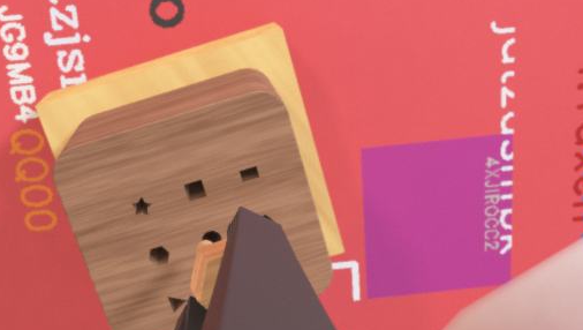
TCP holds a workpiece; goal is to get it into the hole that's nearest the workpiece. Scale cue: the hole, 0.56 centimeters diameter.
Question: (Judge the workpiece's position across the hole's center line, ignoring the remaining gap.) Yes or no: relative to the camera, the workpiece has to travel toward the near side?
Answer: No
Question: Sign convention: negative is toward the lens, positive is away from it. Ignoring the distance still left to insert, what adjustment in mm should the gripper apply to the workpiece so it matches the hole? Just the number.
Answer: 1
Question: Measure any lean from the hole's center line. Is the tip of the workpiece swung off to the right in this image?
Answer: No.
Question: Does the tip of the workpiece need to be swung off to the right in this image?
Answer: Yes.
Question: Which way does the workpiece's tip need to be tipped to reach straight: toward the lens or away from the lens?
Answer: Toward the lens, by 14°.
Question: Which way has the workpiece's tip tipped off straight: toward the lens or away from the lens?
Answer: Away from the lens, by 14°.
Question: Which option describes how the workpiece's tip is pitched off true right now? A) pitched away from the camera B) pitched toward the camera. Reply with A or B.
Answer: A
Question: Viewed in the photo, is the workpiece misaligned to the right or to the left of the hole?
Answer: Left
